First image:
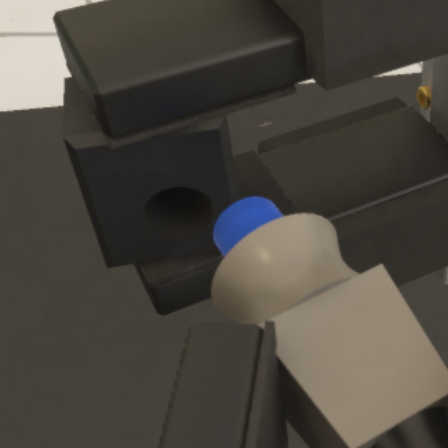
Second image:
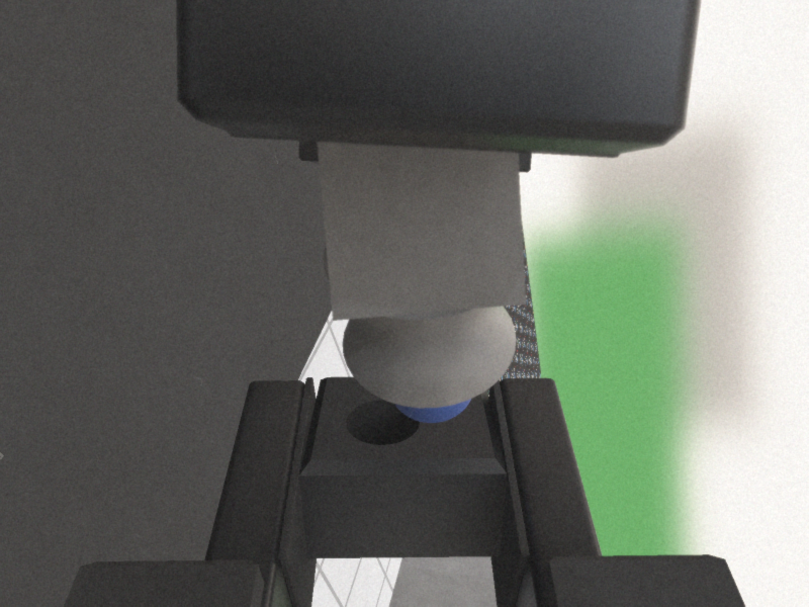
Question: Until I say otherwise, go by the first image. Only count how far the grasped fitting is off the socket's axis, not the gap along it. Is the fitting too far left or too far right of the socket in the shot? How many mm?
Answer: Right, 8.9 mm

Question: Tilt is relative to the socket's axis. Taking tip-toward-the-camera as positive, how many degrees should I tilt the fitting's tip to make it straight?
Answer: -4 degrees

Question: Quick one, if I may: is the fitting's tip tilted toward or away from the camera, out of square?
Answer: Toward

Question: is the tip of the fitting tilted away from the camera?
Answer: no

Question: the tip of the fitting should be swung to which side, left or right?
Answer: right

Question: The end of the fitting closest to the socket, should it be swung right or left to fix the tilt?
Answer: It should be swung right.

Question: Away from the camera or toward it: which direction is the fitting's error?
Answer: Toward the camera.

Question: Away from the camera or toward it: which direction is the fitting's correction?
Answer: Away from the camera.

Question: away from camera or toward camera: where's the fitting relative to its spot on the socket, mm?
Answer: toward camera, 6.5 mm
